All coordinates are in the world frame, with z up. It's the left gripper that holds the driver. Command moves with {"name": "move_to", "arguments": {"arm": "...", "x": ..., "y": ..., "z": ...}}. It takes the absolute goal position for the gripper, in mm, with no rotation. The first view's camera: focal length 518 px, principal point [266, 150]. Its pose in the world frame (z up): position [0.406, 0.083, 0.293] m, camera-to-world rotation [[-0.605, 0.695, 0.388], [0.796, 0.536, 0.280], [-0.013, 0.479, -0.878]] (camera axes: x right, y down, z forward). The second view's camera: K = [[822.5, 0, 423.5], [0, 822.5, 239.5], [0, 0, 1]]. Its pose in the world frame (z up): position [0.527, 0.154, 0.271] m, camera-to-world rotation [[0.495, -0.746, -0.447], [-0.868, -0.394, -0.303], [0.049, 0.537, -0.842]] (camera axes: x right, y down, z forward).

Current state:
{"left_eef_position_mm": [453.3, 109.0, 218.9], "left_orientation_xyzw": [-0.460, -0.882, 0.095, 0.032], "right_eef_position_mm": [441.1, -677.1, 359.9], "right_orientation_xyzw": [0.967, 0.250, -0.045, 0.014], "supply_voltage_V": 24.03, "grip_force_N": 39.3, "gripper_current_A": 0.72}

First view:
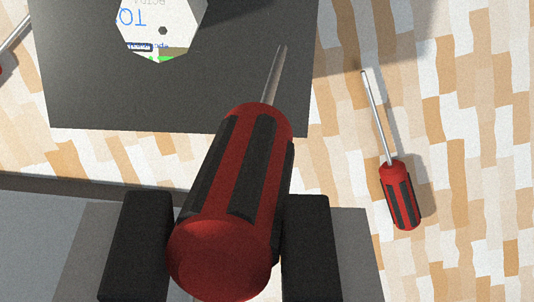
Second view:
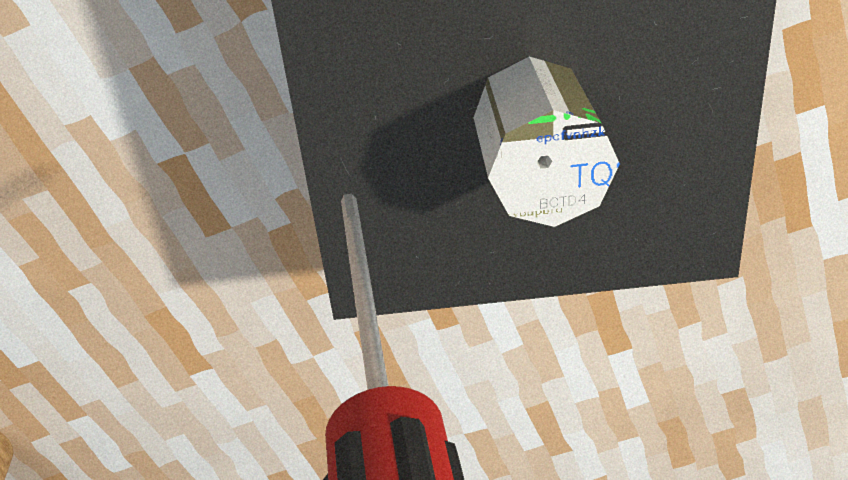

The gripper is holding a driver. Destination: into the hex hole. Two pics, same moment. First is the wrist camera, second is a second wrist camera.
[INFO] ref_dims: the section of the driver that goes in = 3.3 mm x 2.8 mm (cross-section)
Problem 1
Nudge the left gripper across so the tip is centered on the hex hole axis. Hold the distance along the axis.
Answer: {"name": "move_to", "arguments": {"arm": "left", "x": 477.2, "y": 72.4, "z": 218.9}}
